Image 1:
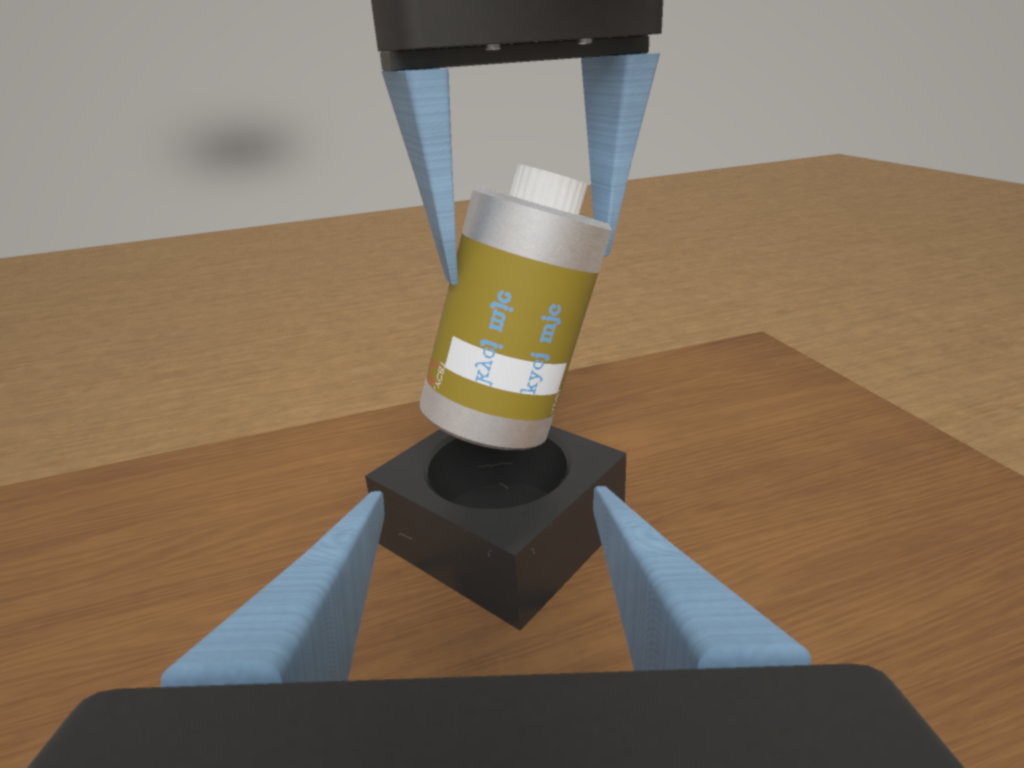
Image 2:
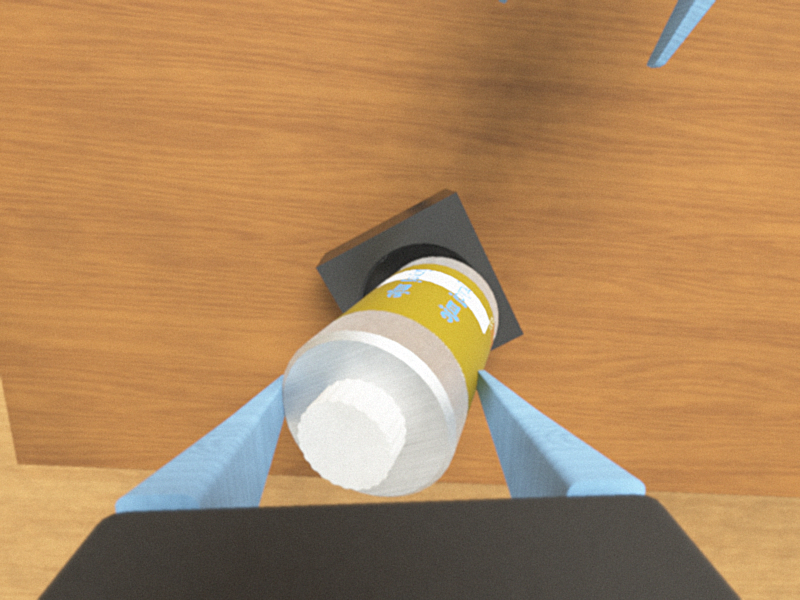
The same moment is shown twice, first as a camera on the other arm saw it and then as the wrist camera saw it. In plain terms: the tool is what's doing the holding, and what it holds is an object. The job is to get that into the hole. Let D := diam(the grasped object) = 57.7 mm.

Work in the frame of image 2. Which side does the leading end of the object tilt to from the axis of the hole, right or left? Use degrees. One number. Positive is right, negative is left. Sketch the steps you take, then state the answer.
Leading end at (439,313)
50 mm back along its center line: (408,356)
If it were straight, that would be at (456,354)
The difference has a component of 46.3 px left
At about 2.56 px/mm, that's 46.3 / 2.56 = 18.1 mm
Its rear end leans asin(18.1 / 50) = 21° that way, so its leading end points right
=> +21
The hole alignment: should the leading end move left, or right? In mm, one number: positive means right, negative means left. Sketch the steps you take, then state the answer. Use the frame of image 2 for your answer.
Leading end at (439,313), hole at (421,305)
Gap along the axis ≈ 25.8 mm
Pushed straight in, it lands at (433,298)
Its miss has a component of 13.8 px right
Scale that way ≈ 1.82 px/mm
Offset = 13.8 / 1.82 = 7.6 mm
=> -7.6
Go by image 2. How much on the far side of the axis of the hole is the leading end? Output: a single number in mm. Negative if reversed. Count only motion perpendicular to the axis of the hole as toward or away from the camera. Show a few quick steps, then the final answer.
Image 2: leading end at (439,313), hole at (421,305)
Image 1: leading end at (482,422), hole at (497,461)
Let g be the gap along the axis, d the offset away from image 2's camera, and s the offset to the right in image 2
s ≈ 7.6 mm
In image 2 it looks 6.1 mm out along the axis: 0.31 g + 0.95 d - 0.05 s = 6.1
In image 1 it looks 17.7 mm out along the axis: 0.82 g + 0.45 d - 0.36 s = 17.7
Solving: g = 25.8 mm, d = -1.6 mm
=> -1.6
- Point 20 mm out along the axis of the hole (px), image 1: (494,425)
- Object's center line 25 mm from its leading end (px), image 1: (497,369)
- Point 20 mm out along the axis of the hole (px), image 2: (425,317)
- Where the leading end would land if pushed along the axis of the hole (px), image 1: (487,470)
